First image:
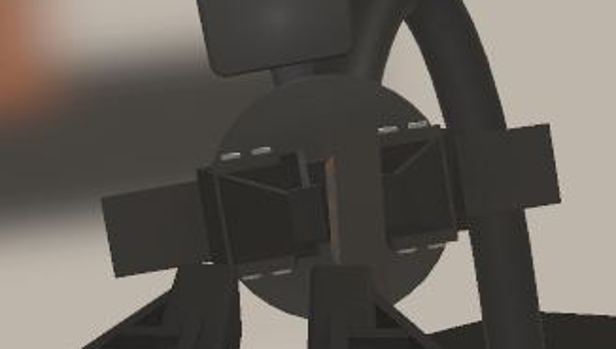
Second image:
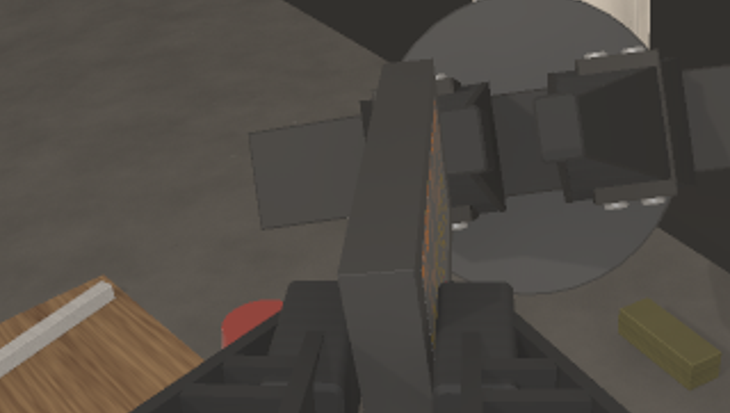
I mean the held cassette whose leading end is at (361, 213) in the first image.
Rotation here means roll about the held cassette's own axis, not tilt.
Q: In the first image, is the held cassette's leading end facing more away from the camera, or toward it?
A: toward

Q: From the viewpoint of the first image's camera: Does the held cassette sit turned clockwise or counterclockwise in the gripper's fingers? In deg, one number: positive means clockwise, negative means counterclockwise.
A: 6
